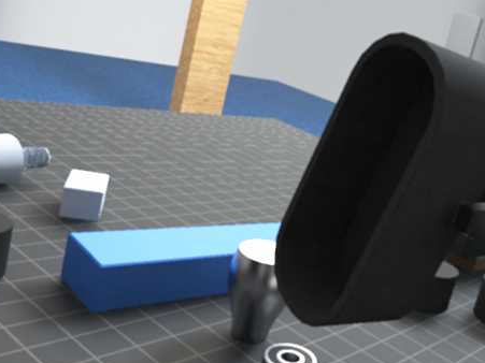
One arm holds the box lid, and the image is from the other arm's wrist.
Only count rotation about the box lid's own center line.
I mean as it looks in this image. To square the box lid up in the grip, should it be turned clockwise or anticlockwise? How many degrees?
Anticlockwise, 14.3°
